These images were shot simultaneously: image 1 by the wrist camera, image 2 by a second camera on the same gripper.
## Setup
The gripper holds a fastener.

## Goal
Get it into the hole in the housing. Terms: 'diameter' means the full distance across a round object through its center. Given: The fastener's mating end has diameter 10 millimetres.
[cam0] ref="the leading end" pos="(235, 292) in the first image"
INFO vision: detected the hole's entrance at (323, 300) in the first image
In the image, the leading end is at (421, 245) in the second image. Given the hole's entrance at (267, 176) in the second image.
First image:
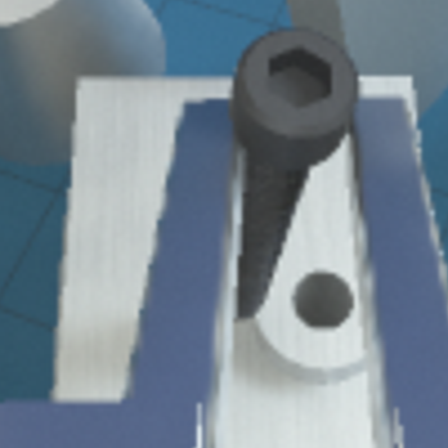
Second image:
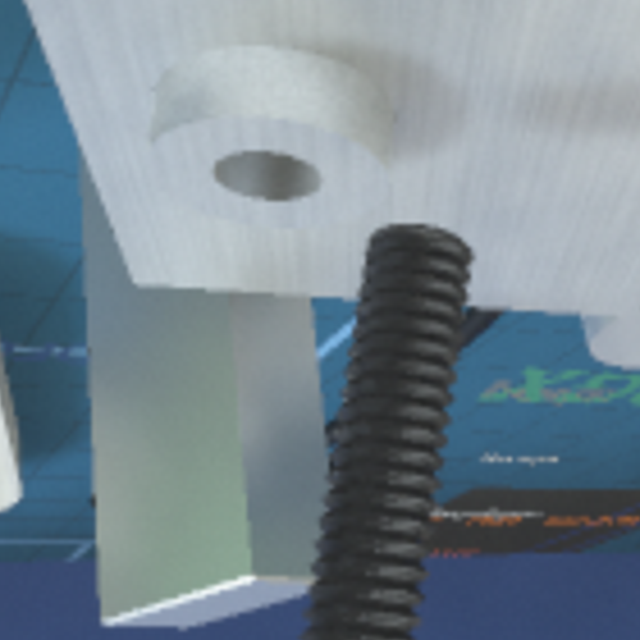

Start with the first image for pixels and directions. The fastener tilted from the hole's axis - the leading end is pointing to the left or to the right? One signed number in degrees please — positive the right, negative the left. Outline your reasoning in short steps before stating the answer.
Leading end at (235, 292)
50 mm back along its center line: (279, 145)
If it were straight, that would be at (245, 138)
The difference has a component of 34.6 px to the right
At about 7.56 px/mm, that's 34.6 / 7.56 = 4.6 mm
Its rear end leans asin(4.6 / 50) = 5° that way, so its leading end points to the left
Answer: -5
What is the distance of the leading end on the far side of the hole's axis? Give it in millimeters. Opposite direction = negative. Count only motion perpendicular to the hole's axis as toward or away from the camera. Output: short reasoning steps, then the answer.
The first image: leading end at (235, 292), hole at (323, 300)
The second image: leading end at (421, 245), hole at (267, 176)
Let g be the gap along the axis, d the offset away from the first image's camera, and s the offset to the right in the first image
s ≈ -14.3 mm
In the first image it looks -1.6 mm out along the axis: 0.4 g + 0.92 d + 0.07 s = -1.6
In the second image it looks 4.7 mm out along the axis: 0.9 g + 0.44 d - 0.02 s = 4.7
Solving: g = 6.6 mm, d = -3.5 mm
Answer: -3.5
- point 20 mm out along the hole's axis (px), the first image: (332, 247)
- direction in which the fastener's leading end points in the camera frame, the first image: [-0.16, 0.61, 0.78]
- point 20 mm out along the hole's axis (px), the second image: (246, 379)
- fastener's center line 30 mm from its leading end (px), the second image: (369, 570)
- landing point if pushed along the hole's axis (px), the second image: (424, 180)
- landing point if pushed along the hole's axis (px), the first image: (234, 309)
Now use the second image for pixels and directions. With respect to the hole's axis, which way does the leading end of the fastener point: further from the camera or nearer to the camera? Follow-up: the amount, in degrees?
further, 1°
